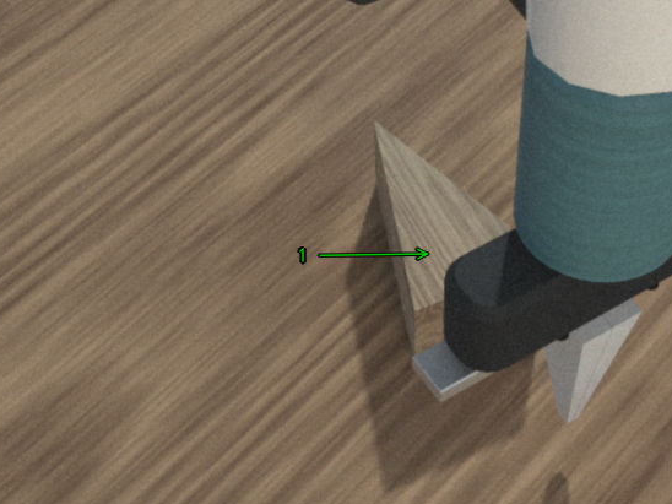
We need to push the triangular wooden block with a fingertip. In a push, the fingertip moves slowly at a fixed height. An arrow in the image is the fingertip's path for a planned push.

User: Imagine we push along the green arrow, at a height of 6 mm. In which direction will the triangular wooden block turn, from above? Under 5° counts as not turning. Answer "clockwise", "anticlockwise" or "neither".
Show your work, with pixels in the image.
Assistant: The push goes from (319, 255) to (426, 253).
In the image, it goes mostly right.
The center of mass is at (443, 256). Projected to the push's height, it's at (443, 276).
The push's line passes above the center of mass.
Pushing right, above the center of mass, turns it clockwise.
Answer: clockwise
